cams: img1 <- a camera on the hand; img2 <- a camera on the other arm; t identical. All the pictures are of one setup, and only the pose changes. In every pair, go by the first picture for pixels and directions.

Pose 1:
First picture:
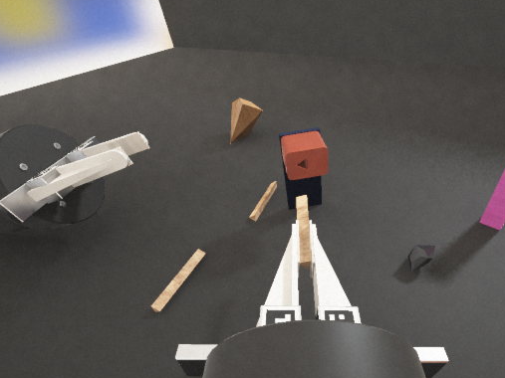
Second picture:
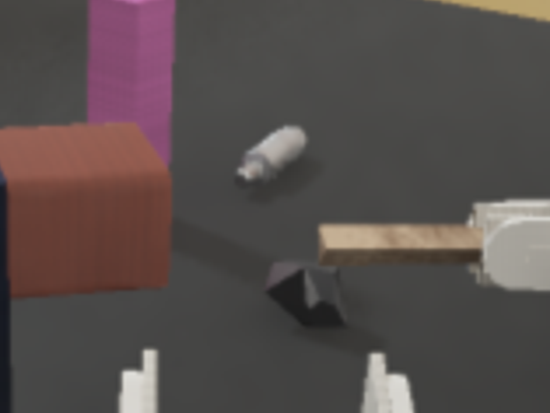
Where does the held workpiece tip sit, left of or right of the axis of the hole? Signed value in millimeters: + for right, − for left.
-8.3

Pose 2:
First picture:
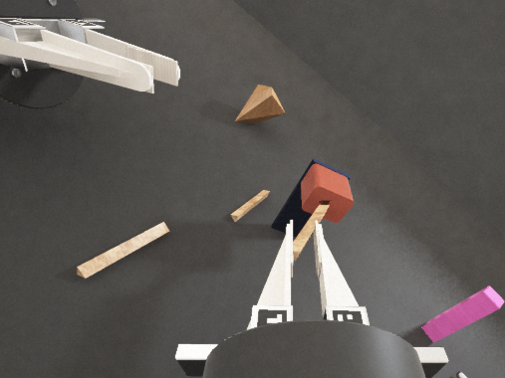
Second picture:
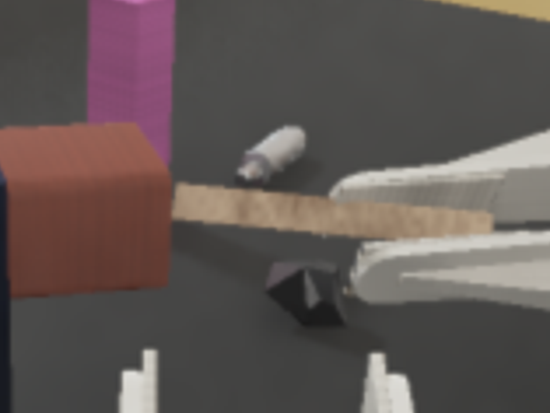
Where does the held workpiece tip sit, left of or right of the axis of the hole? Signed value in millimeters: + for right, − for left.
0.0

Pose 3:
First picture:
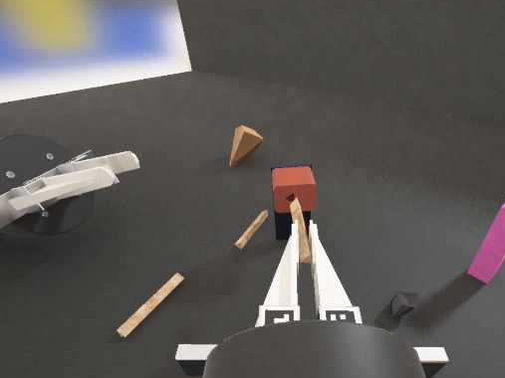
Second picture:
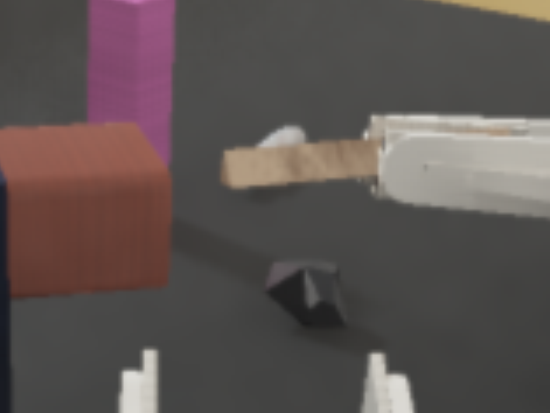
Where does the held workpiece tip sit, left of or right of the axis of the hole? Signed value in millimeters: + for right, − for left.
+2.7

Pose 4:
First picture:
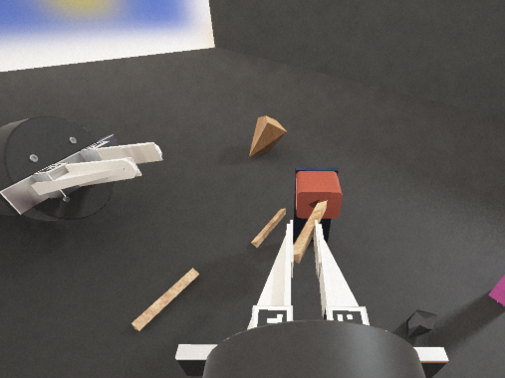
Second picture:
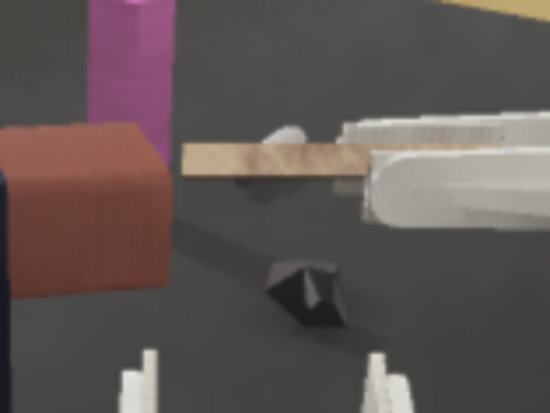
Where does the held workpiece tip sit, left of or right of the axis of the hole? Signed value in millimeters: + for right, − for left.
+6.2
